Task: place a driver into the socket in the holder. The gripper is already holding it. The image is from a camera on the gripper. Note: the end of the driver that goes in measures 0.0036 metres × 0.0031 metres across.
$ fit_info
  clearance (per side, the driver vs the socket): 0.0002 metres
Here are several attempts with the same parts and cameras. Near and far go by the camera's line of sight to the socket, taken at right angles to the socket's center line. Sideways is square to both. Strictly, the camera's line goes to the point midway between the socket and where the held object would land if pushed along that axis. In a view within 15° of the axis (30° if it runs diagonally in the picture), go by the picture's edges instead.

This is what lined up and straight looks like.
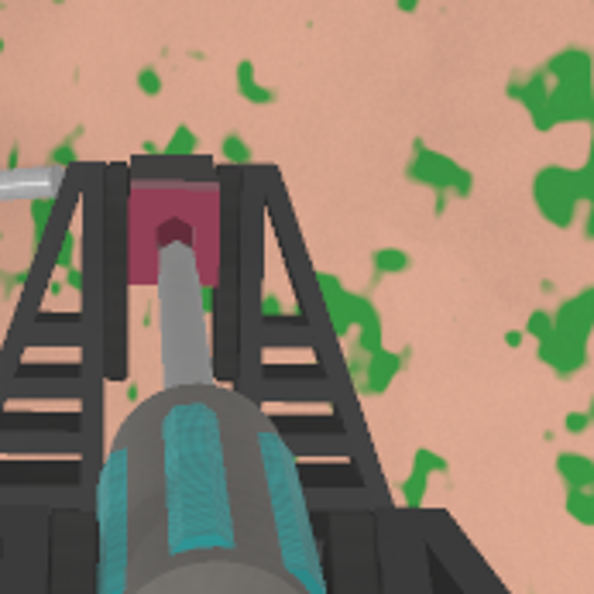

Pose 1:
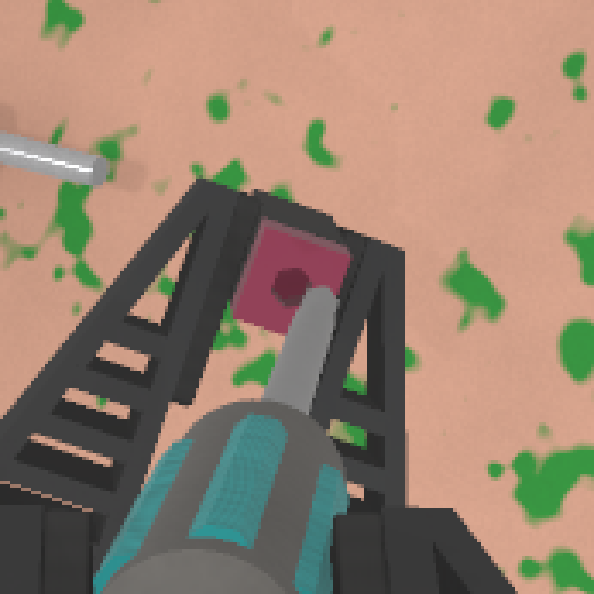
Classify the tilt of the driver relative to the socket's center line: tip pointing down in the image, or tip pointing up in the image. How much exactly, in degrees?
down, 2°
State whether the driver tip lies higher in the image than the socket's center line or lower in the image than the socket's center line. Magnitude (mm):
higher, 0.1 mm
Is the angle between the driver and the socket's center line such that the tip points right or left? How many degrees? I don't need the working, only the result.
right, 8°
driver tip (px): (320, 304)
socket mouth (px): (292, 287)

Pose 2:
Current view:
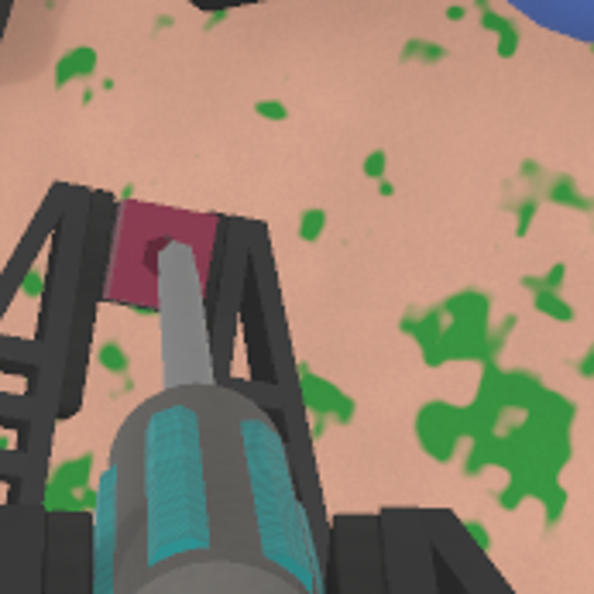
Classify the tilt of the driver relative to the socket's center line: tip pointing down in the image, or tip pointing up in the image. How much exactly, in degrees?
up, 12°
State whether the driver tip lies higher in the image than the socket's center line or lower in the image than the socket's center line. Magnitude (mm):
lower, 0.3 mm
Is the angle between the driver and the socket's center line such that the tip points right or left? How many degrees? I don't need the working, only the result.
right, 6°
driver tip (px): (176, 259)
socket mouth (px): (163, 256)

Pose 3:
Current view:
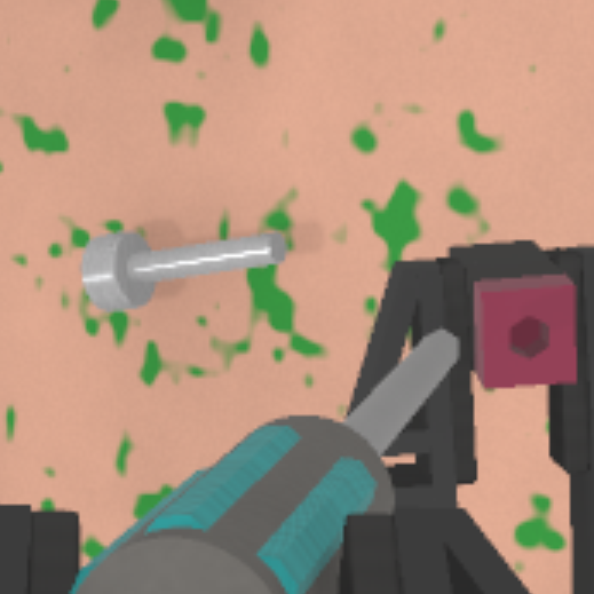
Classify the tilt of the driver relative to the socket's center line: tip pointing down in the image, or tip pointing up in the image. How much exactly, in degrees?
down, 5°
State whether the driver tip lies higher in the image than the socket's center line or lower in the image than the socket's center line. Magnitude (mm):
0.0 mm
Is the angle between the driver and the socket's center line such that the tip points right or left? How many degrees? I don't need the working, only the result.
right, 14°
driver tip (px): (441, 347)
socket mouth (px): (529, 337)

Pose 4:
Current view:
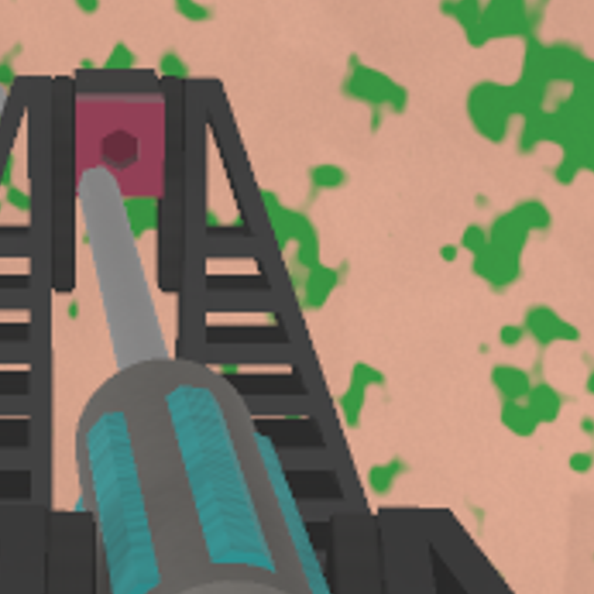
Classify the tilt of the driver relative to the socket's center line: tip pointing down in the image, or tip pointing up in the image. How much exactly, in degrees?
up, 2°
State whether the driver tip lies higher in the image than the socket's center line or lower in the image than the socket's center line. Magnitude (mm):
higher, 0.2 mm
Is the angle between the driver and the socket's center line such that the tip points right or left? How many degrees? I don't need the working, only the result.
left, 2°
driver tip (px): (97, 184)
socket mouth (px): (119, 149)

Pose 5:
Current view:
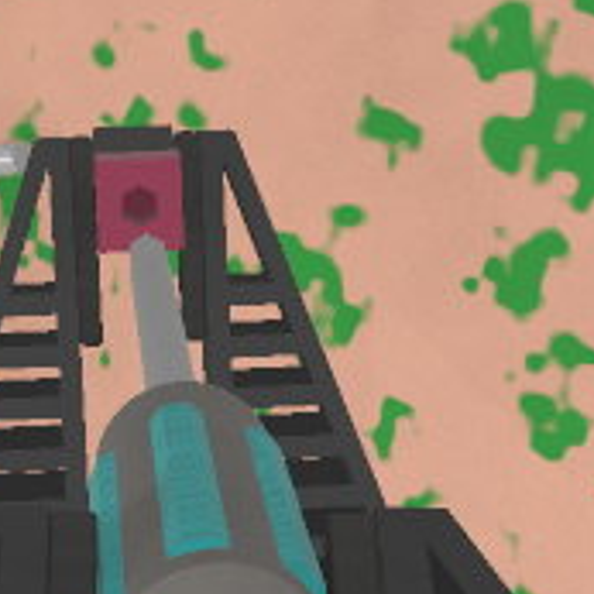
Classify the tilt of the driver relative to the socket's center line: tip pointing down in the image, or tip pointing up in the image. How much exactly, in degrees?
0°
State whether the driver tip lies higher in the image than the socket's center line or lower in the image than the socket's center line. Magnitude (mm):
lower, 0.2 mm
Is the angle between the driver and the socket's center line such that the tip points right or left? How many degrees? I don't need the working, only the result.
0°
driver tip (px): (147, 252)
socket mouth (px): (139, 205)

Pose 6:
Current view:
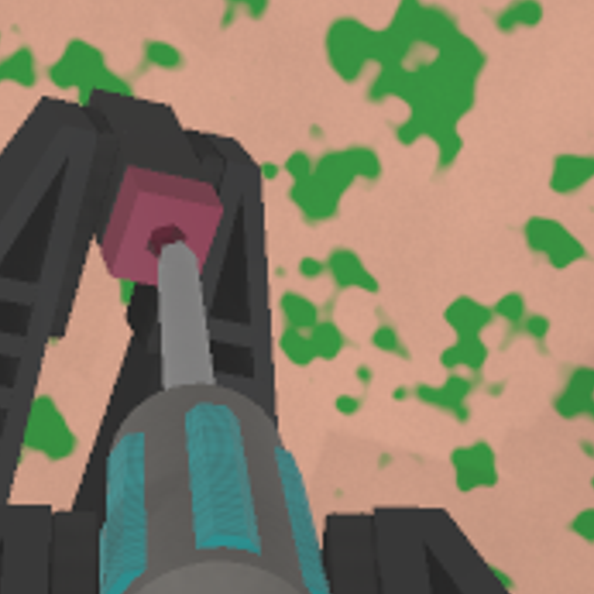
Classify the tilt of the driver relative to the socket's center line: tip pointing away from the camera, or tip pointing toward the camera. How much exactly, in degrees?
away, 21°
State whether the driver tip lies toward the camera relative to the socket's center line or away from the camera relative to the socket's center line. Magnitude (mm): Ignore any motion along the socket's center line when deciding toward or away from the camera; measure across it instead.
toward, 3.6 mm
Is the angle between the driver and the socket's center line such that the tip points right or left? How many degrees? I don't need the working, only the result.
right, 3°
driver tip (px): (176, 259)
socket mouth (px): (166, 242)
